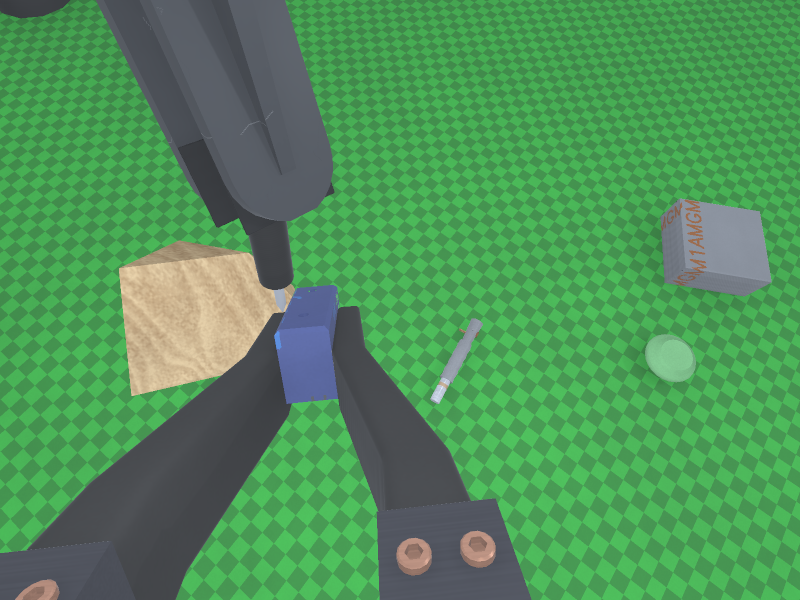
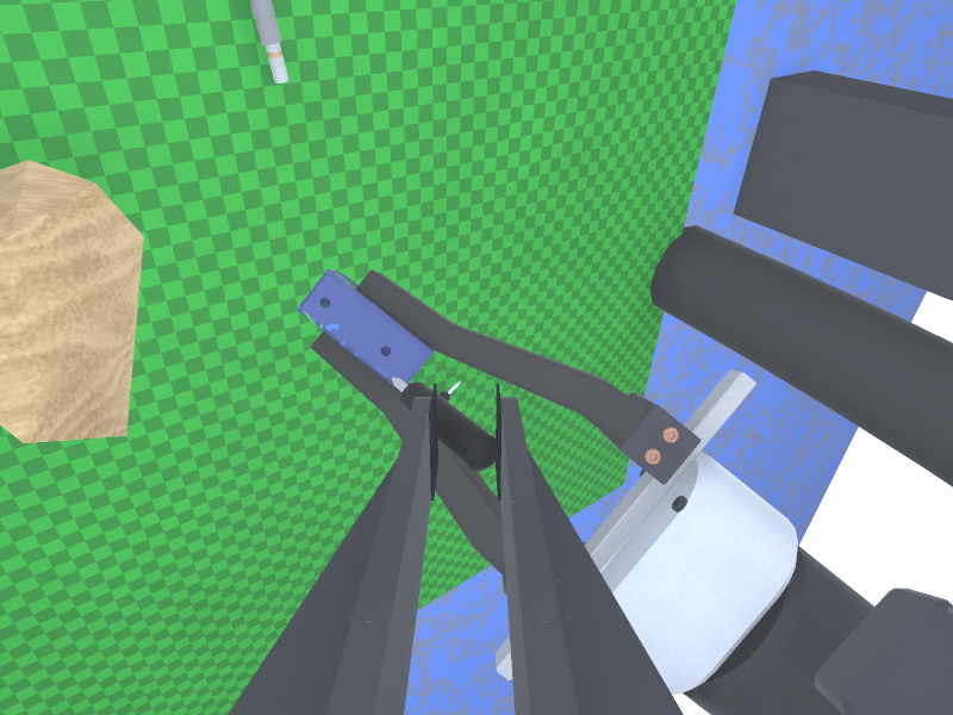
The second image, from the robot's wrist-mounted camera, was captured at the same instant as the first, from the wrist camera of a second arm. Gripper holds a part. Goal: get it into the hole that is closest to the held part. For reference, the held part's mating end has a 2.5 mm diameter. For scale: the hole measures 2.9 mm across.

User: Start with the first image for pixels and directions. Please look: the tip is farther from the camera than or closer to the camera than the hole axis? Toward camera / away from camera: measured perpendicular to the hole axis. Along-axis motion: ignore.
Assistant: closer
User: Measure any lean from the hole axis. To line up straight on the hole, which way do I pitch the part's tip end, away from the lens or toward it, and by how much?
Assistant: Toward the lens, 34°
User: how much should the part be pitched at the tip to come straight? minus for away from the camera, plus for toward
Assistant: +34°
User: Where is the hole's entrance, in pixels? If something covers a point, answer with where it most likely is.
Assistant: [303, 314]
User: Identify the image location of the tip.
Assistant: [282, 311]
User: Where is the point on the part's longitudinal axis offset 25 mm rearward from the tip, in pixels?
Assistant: [270, 247]
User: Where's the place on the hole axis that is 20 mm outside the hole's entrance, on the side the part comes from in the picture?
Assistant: [292, 246]
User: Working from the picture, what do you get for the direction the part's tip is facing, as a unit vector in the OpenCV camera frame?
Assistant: [-0.10, 0.60, 0.80]
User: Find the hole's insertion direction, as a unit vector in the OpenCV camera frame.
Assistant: [0.07, 0.93, 0.35]
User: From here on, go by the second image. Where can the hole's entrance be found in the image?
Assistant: [385, 351]
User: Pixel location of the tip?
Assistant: [392, 377]
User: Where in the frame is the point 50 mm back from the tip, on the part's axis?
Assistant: [486, 456]
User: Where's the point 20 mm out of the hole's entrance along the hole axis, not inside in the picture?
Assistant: [374, 355]
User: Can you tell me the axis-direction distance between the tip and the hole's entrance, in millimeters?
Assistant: 3.9 mm
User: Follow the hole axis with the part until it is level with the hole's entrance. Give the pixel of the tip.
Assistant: [394, 376]
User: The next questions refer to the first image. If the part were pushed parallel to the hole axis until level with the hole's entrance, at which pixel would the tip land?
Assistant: [285, 324]
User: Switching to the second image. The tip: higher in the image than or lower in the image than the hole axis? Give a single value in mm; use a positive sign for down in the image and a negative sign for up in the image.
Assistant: 7.1
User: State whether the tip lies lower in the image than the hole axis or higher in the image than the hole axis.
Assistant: lower
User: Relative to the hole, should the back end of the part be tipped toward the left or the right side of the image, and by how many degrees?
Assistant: Toward the left side, 30 degrees
